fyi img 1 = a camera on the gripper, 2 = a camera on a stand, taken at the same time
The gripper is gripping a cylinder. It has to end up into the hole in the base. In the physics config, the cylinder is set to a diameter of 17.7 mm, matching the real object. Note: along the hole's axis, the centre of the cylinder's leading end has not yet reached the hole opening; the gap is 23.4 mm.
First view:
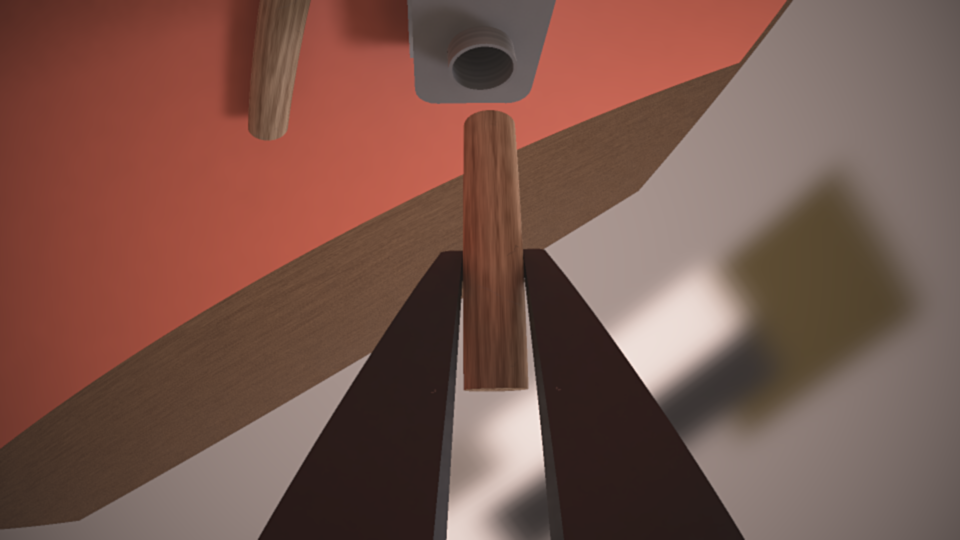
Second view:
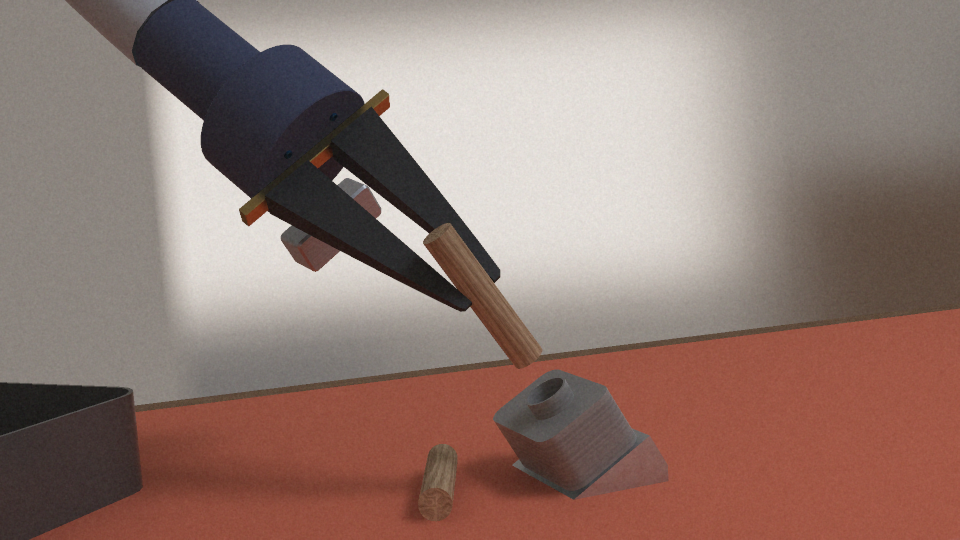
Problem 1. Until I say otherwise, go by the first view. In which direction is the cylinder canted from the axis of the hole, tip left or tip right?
Right

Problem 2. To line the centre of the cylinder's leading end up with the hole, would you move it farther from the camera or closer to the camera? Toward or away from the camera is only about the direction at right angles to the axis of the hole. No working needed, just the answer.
Closer

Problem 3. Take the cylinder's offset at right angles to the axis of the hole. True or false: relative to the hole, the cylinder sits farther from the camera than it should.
True
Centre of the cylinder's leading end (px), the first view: (489, 126)
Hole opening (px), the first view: (482, 69)
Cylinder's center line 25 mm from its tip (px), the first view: (491, 188)
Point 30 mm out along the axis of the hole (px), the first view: (491, 131)
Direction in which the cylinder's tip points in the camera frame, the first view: [-0.02, -0.94, 0.34]
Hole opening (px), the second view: (545, 390)
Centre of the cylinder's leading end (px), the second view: (528, 357)
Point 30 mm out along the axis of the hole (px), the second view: (517, 347)
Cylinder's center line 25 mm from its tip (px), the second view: (502, 322)
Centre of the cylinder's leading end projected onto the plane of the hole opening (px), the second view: (550, 391)
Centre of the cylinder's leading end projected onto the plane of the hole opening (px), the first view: (483, 79)

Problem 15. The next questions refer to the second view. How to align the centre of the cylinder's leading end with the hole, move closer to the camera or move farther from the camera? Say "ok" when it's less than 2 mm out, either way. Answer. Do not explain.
Farther

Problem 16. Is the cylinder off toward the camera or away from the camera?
toward the camera

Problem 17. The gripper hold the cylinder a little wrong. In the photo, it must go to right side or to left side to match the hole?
Left side

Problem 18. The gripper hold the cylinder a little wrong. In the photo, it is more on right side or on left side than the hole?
Right side
